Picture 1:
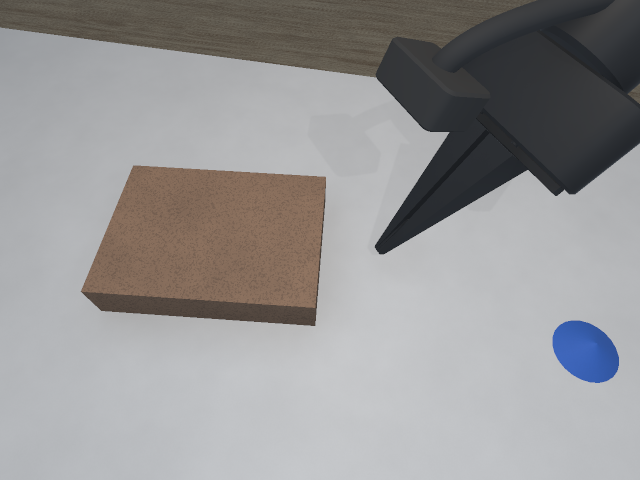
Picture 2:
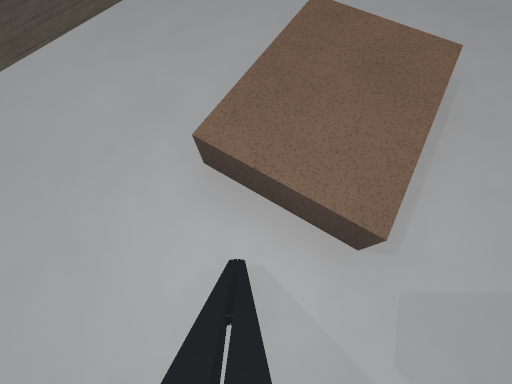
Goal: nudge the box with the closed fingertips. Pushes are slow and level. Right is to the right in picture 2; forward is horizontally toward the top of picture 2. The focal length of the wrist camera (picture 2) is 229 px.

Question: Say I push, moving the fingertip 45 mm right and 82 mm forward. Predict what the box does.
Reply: It slides along with almost no turn.

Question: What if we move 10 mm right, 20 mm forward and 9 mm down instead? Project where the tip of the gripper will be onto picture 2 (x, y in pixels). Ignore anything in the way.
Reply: (255, 230)

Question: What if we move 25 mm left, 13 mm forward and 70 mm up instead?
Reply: (133, 192)

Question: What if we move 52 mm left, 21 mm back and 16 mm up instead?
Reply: (115, 309)

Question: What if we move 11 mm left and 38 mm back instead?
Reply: (212, 345)
